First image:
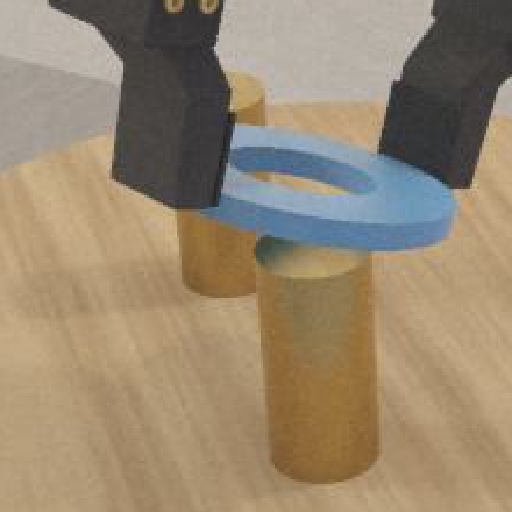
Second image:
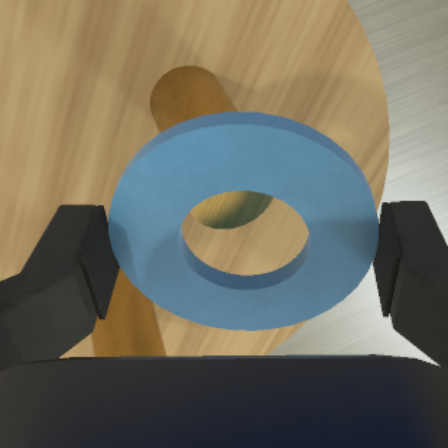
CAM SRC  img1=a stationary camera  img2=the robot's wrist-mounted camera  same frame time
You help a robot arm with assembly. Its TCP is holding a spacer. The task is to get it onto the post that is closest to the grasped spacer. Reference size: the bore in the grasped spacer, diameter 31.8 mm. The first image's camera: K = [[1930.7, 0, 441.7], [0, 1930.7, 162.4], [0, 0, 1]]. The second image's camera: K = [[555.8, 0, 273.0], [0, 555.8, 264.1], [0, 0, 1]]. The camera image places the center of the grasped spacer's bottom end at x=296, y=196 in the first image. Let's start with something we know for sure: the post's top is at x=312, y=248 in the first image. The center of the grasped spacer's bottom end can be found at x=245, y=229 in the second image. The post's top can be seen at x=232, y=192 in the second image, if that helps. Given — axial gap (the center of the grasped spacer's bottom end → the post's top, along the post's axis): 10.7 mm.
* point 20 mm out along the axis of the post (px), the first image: x=307, y=161
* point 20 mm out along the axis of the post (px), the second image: x=256, y=240
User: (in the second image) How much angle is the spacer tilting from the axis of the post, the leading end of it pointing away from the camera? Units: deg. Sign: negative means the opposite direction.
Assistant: 7
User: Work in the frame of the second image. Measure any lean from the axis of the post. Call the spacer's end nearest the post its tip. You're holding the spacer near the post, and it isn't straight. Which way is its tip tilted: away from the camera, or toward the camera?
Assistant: away
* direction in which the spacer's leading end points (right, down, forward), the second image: [0.00, -0.69, 0.73]
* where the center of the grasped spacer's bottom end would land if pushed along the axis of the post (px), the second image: x=233, y=204
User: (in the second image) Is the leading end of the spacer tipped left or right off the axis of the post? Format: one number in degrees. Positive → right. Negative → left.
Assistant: 18
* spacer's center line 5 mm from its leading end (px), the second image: x=244, y=242
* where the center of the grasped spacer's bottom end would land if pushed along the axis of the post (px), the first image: x=299, y=242
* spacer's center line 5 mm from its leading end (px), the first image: x=301, y=173
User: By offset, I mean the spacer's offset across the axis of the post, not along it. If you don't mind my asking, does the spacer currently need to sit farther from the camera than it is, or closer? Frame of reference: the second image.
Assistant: closer
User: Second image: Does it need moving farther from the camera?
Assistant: No.
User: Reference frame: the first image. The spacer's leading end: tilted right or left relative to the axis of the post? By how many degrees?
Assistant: left, 15°
